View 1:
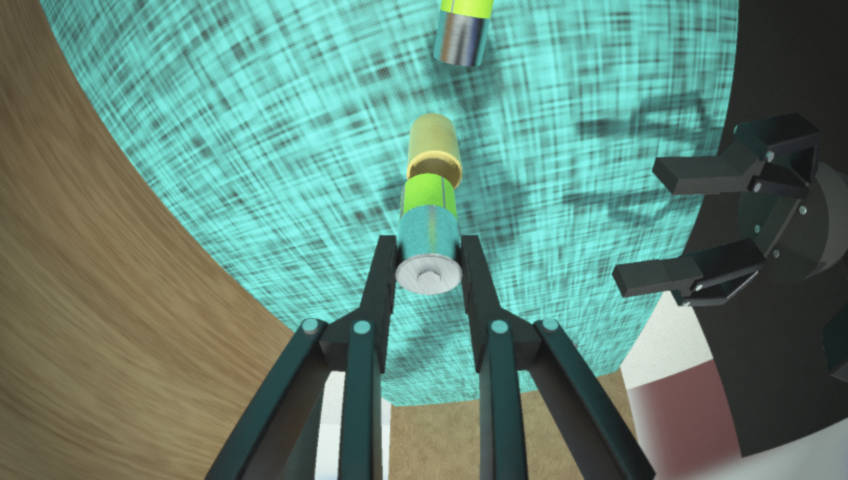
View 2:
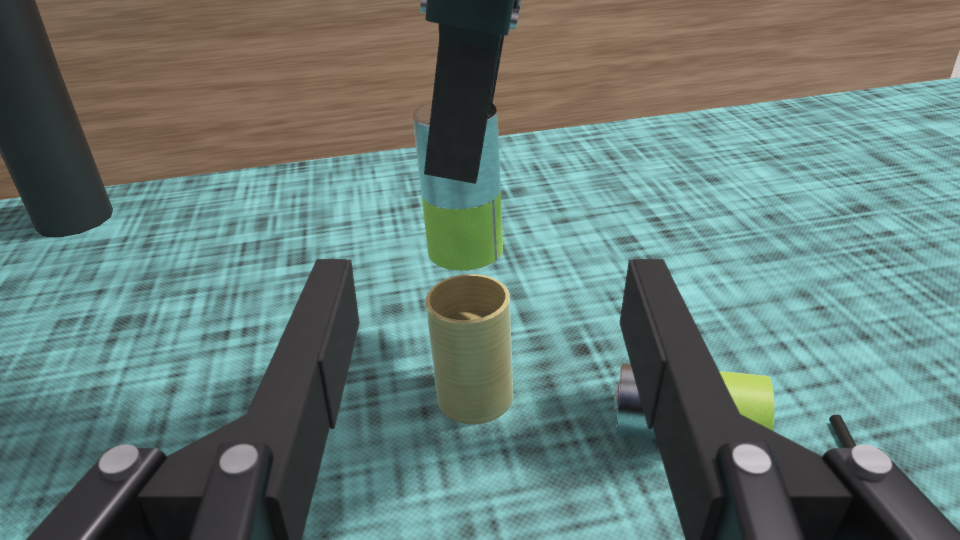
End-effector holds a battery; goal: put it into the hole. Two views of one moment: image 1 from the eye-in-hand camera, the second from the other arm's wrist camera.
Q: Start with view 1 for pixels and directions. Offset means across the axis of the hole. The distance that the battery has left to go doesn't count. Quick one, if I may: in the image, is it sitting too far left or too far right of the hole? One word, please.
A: left
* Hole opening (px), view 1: (434, 175)
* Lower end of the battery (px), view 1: (427, 194)
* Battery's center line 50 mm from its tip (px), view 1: (428, 276)
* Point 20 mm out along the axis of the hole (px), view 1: (435, 198)
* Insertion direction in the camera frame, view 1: [0.00, -0.72, 0.69]
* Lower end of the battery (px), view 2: (465, 250)
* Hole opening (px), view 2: (467, 296)
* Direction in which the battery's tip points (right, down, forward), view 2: [0.05, 0.84, 0.55]
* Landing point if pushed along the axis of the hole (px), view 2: (468, 290)
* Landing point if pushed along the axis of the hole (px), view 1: (427, 175)
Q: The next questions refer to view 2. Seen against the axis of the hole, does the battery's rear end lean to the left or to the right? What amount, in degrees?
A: 0.0°
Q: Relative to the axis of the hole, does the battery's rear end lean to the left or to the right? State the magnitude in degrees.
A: 0.0°
